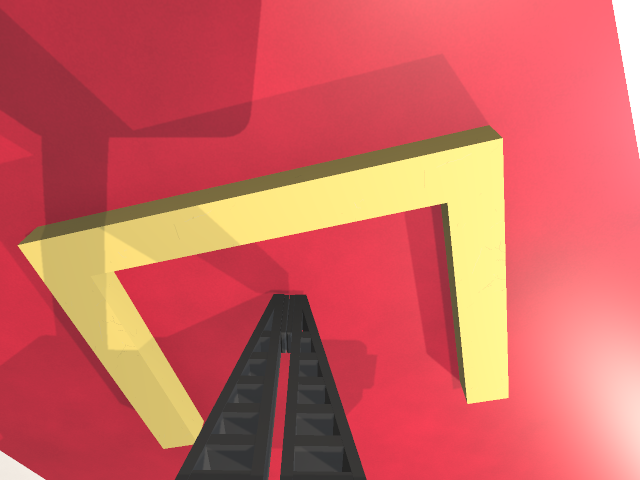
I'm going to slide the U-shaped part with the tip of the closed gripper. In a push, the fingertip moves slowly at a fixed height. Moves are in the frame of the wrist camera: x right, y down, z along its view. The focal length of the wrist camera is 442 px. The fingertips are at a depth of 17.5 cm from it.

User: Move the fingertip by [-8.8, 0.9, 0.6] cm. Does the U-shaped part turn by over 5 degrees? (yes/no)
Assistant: no

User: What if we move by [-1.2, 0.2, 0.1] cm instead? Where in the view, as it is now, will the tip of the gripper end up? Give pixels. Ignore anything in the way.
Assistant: [259, 309]

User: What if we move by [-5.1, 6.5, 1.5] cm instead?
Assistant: [172, 451]

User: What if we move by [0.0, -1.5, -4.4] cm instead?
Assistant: [279, 277]

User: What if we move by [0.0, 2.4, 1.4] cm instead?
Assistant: [292, 356]
